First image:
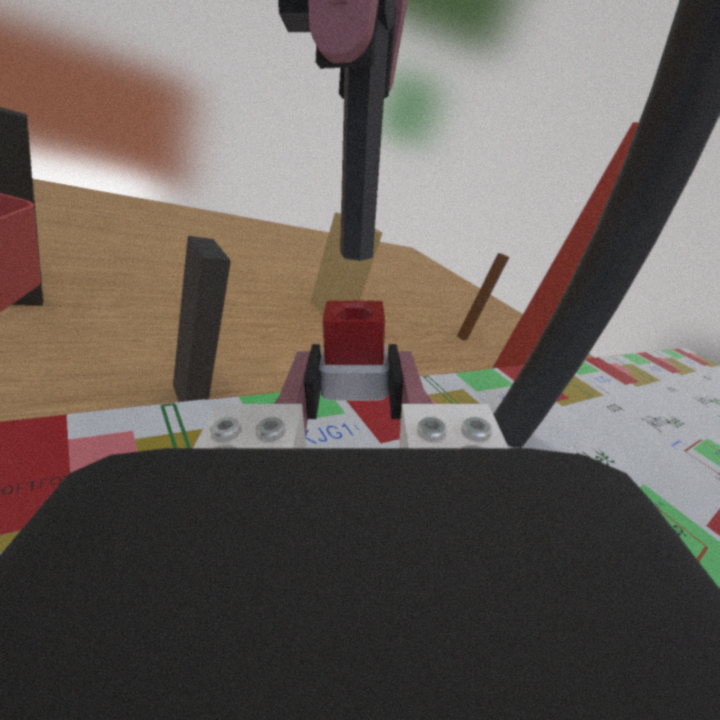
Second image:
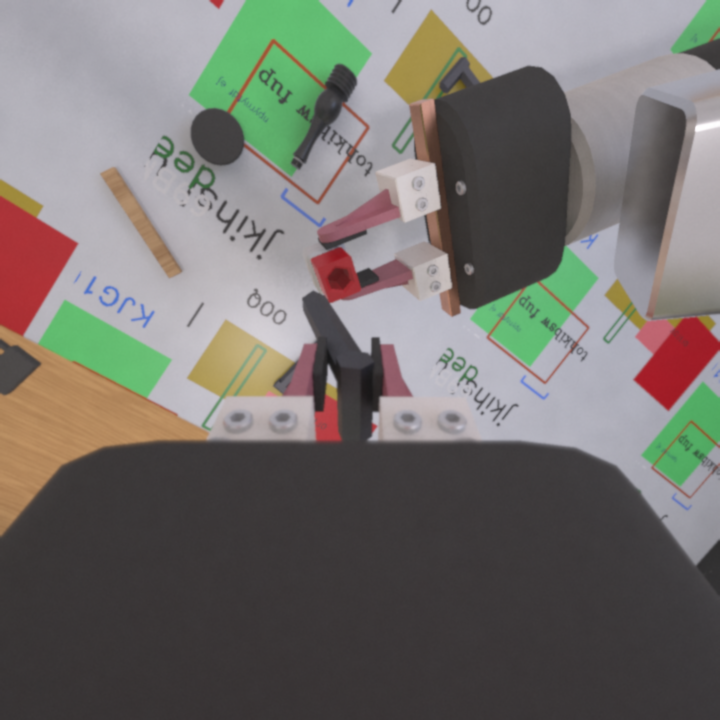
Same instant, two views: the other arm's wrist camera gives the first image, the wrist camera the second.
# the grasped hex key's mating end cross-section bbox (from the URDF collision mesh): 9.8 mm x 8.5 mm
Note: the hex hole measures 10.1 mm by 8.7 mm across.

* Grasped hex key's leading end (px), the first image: [356, 256]
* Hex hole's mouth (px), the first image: [354, 310]
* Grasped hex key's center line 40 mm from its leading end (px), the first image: [364, 81]
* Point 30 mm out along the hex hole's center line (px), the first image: [353, 186]
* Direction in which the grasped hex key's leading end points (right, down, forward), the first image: [-0.05, 0.86, 0.51]
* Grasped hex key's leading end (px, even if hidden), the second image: [313, 302]
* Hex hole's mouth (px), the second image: [340, 280]
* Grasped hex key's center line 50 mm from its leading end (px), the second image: [351, 369]
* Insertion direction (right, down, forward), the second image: [-0.31, -0.51, 0.80]
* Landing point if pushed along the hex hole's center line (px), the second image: [307, 291]
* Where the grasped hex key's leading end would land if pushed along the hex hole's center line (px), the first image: [356, 292]

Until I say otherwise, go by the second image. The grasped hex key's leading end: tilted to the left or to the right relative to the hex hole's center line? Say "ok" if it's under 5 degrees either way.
ok

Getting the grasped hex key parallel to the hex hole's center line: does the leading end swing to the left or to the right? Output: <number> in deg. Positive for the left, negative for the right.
+1

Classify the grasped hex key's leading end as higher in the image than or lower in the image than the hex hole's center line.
Lower

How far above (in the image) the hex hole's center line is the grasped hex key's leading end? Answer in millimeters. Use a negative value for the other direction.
-3.3

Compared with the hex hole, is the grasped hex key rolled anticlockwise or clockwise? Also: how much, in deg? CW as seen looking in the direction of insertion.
Clockwise, 17 degrees
